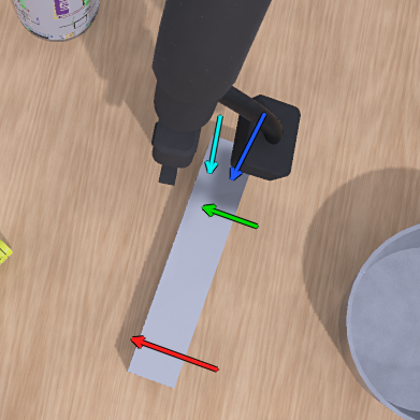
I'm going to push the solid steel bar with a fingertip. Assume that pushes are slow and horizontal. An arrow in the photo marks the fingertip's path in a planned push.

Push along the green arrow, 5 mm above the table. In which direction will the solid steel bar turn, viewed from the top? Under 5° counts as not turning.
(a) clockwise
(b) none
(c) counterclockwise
c
